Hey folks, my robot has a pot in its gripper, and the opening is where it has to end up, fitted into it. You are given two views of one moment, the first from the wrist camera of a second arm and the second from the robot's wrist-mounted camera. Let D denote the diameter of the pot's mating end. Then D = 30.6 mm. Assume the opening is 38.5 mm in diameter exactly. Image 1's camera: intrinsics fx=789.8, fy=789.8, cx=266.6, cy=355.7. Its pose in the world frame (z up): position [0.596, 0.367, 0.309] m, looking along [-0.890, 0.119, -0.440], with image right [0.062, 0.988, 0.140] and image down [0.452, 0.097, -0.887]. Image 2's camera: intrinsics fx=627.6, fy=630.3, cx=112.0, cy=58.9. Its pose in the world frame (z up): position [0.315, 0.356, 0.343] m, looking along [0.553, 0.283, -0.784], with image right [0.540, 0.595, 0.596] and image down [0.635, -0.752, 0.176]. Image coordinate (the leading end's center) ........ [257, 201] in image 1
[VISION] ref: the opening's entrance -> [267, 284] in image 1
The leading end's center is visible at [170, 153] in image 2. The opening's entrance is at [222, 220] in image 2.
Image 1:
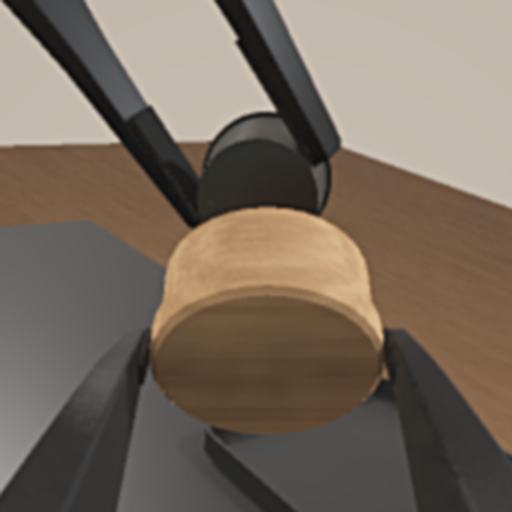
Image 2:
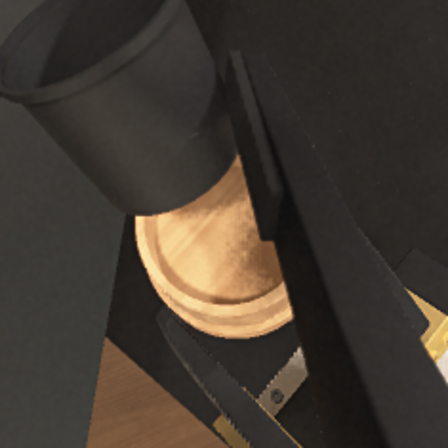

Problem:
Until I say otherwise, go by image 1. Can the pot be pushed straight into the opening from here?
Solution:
Not yet. Tilt the pot's back end 4 degrees left and 29 degrees closer to the camera, pivoting on its leading end. Move the pot 6.5 mm closer to the camera. Then guide it straight in.
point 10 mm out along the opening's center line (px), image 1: [267, 252]
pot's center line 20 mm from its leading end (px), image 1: [263, 187]
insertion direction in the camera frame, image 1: [0.00, 0.77, -0.63]
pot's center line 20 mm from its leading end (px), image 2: [121, 79]
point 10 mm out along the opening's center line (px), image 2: [217, 207]
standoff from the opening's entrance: 35.7 mm
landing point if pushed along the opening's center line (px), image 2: [195, 209]
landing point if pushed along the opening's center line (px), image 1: [256, 305]
